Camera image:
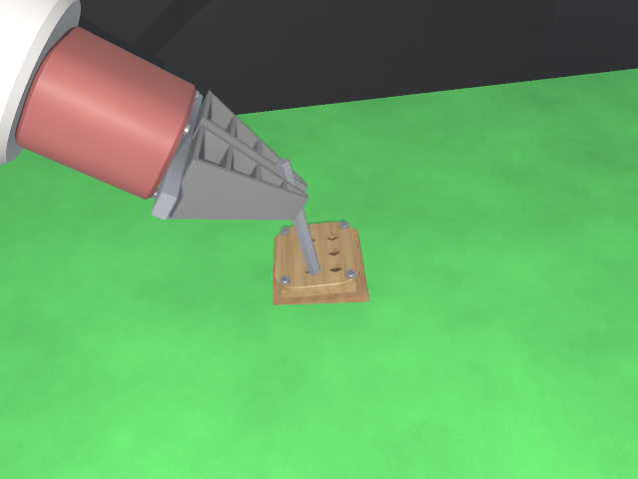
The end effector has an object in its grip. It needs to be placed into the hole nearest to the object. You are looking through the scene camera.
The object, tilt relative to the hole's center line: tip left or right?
Right
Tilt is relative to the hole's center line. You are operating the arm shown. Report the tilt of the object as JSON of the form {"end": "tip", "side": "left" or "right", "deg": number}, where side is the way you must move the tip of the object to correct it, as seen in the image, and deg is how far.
{"end": "tip", "side": "left", "deg": 7}
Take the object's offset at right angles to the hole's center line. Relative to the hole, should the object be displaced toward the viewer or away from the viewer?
Away from the viewer
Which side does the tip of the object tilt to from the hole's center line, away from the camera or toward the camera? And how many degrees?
Toward, 2 deg
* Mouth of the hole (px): x=311, y=269
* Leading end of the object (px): x=314, y=271
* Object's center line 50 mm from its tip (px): x=290, y=187
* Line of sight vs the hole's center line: 49 deg
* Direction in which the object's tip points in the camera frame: [0.22, 0.79, 0.58]
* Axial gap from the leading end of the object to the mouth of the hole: 2 mm
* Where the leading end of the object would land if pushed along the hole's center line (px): x=314, y=274
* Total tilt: 7 deg
